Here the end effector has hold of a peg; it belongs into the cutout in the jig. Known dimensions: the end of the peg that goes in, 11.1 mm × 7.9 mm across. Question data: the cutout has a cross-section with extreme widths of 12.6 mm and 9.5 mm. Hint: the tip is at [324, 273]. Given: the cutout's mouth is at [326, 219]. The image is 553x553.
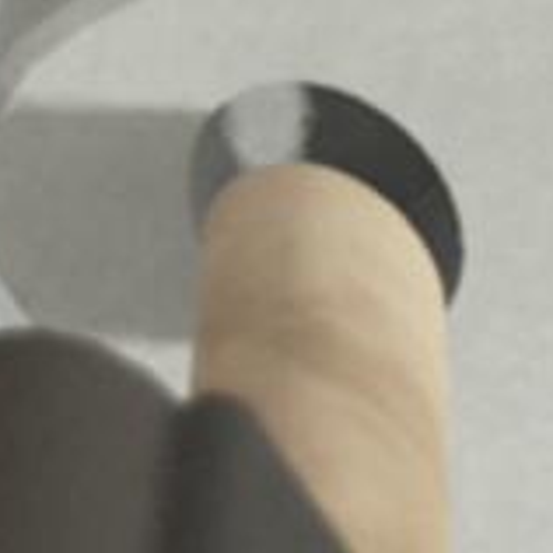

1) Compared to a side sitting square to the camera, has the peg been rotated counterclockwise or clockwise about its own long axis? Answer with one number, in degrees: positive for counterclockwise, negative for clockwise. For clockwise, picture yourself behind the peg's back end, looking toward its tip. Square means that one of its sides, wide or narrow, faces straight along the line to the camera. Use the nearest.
32
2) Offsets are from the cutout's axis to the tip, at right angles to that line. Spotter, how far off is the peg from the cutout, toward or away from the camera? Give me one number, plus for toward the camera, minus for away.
-0.6 mm
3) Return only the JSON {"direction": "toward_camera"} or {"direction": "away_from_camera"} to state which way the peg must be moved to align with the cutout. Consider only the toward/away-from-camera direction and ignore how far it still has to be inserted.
{"direction": "toward_camera"}
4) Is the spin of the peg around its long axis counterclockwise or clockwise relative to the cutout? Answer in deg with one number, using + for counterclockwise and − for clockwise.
0
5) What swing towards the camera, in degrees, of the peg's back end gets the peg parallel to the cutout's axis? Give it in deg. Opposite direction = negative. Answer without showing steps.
0
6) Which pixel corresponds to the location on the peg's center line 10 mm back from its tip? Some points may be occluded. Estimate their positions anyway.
[318, 435]
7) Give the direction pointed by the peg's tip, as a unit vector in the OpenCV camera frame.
[0.00, -0.45, 0.89]
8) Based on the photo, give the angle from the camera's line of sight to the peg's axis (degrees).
33
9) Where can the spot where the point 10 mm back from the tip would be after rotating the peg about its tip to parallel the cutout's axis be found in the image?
[318, 435]
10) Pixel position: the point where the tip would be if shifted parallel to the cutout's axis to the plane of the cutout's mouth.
[325, 233]
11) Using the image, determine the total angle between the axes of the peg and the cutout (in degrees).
0
